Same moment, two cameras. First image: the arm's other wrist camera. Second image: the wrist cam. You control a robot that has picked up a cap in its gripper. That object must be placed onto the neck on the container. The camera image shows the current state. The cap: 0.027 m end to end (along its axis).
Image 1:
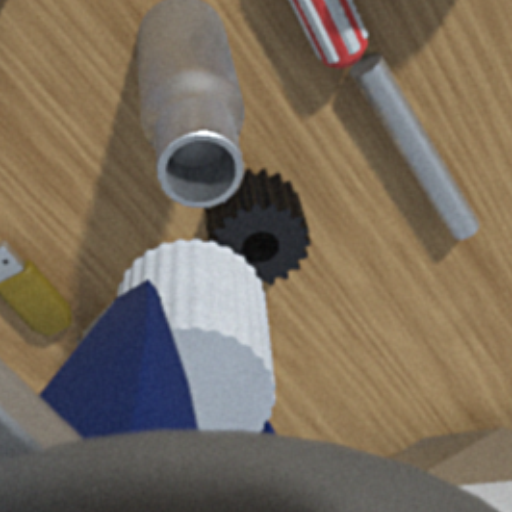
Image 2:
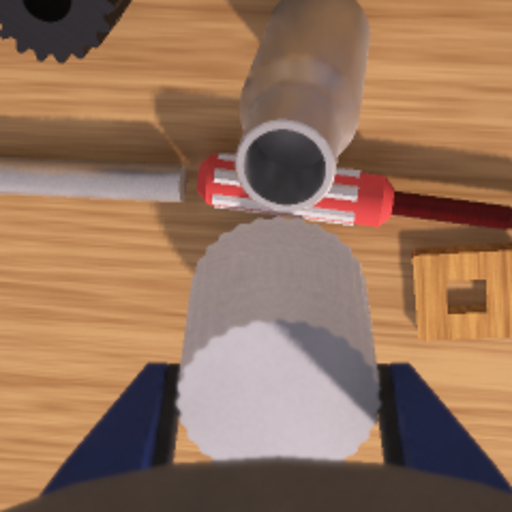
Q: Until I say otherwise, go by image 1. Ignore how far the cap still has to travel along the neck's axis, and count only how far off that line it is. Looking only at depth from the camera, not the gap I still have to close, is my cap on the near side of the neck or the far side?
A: It's on the near side.
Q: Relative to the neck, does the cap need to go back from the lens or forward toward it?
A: Back from the lens, 3 mm.
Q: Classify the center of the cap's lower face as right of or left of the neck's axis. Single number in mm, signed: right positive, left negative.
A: -5
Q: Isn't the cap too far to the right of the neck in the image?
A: No
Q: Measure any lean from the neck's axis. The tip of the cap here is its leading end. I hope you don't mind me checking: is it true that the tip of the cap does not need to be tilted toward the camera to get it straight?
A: No
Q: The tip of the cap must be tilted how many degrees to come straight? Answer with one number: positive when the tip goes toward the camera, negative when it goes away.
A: +5.8°
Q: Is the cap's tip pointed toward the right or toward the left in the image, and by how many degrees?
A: Toward the right, 3.5°
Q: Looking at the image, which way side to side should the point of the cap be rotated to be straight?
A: Left
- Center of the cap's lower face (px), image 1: (191, 303)
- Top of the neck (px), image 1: (200, 172)
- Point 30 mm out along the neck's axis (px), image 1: (211, 245)
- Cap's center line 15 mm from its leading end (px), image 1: (190, 351)
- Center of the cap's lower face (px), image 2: (278, 294)
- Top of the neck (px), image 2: (284, 168)
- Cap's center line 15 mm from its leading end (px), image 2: (278, 350)
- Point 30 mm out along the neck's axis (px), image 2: (265, 243)
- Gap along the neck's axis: 52 mm
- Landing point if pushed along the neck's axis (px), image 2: (309, 153)
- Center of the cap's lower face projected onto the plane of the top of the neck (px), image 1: (176, 165)
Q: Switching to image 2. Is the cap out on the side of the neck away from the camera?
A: No
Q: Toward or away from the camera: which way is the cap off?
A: Toward the camera
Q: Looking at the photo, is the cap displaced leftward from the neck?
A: No
